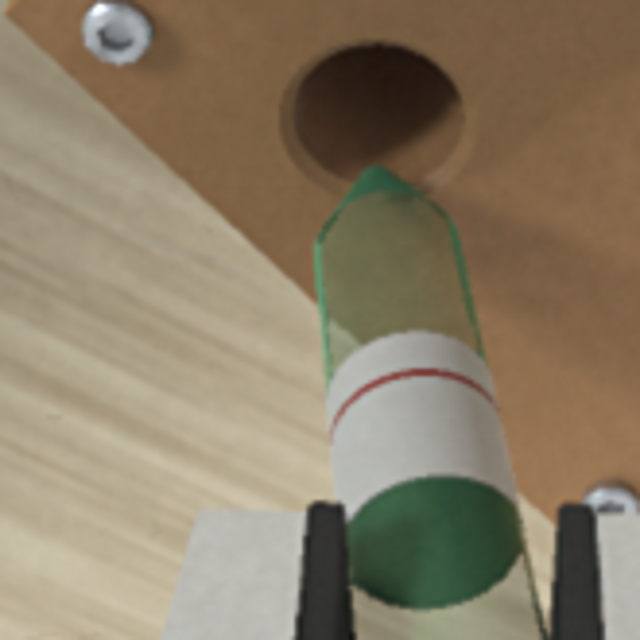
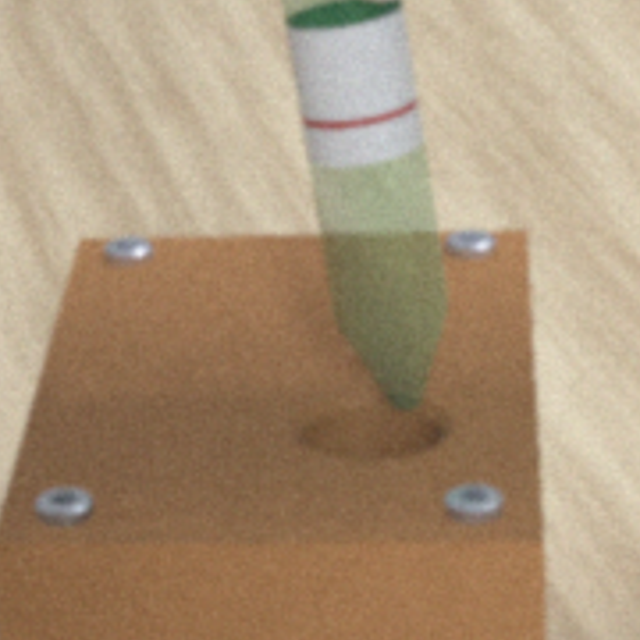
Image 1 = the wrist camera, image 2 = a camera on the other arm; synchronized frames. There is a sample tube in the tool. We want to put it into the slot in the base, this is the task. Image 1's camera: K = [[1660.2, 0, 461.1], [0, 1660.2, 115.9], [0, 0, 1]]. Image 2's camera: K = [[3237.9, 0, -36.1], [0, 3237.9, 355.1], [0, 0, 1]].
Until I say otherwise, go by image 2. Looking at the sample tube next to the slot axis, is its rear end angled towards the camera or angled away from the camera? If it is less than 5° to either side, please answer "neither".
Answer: neither
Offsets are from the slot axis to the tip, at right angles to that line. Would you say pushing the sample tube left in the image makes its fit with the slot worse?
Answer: No
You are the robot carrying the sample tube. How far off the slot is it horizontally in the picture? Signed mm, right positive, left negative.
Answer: +3 mm
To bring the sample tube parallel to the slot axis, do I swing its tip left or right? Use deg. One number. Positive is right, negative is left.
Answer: -7
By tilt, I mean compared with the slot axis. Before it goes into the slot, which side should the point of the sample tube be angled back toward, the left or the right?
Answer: It should be angled back toward the left.
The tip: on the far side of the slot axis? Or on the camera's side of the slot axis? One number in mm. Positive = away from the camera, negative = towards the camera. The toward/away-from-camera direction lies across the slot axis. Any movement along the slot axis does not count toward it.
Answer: 3
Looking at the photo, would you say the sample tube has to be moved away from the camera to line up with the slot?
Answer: No
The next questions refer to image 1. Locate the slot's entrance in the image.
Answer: (378, 124)
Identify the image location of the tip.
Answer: (376, 179)
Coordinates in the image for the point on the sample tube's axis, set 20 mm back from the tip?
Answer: (404, 358)
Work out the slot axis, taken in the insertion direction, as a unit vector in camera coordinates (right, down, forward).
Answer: [0.00, -0.55, 0.83]
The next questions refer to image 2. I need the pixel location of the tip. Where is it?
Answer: (406, 405)
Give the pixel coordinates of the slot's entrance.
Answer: (371, 425)
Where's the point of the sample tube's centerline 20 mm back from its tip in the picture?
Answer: (372, 188)
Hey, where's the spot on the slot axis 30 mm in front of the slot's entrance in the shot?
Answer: (361, 95)
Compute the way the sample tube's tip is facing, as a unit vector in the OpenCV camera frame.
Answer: [0.19, 0.93, 0.32]
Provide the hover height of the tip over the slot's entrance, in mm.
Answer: 0
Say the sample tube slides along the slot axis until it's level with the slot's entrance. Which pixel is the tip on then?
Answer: (407, 408)
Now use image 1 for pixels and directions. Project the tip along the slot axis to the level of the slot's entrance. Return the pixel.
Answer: (376, 177)
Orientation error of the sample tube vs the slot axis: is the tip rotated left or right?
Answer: left
